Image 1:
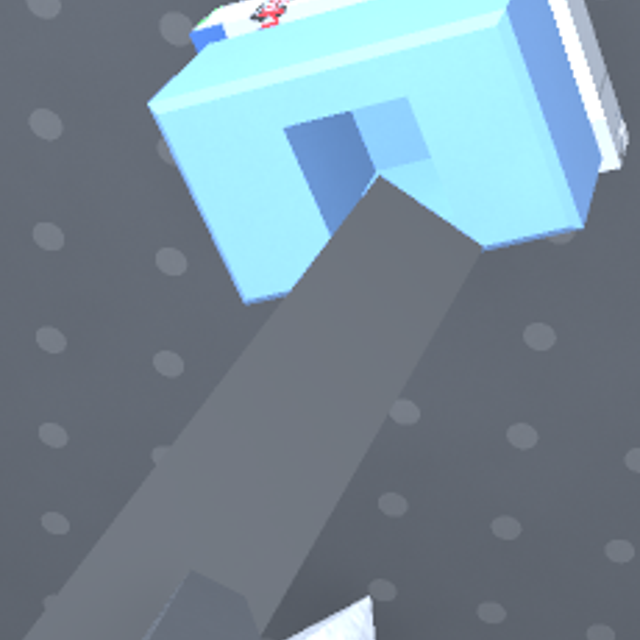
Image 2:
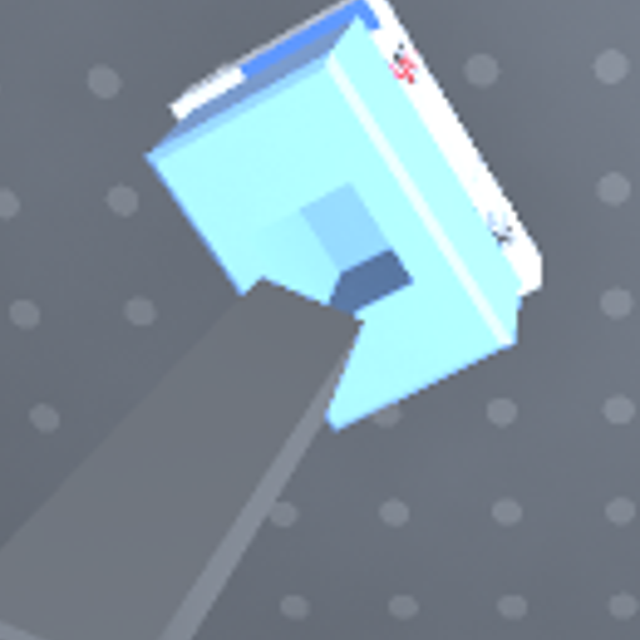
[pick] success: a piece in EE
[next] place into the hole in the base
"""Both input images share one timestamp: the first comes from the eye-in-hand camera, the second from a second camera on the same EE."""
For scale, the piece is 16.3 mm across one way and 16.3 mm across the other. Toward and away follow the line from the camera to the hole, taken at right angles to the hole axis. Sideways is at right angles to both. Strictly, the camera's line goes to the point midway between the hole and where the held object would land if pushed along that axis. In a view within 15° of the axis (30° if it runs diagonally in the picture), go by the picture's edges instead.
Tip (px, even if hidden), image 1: (404, 248)
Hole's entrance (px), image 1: (369, 171)
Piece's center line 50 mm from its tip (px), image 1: (239, 494)
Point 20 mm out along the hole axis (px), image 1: (327, 240)
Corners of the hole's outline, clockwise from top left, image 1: (282, 127), (406, 96), (454, 215), (333, 243)
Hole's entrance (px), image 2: (331, 259)
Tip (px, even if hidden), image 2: (295, 344)
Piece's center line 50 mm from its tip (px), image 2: (171, 508)
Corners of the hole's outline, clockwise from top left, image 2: (247, 236), (350, 181), (414, 282), (313, 334)
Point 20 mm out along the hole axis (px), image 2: (304, 316)
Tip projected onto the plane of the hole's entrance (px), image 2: (312, 309)
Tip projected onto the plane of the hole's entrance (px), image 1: (424, 207)
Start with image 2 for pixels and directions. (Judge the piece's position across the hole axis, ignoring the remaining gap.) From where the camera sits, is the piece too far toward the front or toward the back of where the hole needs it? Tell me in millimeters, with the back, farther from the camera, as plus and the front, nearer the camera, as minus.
+9.1 mm
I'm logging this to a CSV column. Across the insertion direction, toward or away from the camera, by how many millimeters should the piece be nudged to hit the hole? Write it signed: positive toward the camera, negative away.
9.1
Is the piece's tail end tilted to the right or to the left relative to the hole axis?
Left
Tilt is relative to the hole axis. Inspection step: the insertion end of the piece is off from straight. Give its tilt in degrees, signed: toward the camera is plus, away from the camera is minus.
-3°
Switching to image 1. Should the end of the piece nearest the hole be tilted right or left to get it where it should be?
left
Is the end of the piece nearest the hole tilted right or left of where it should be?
right
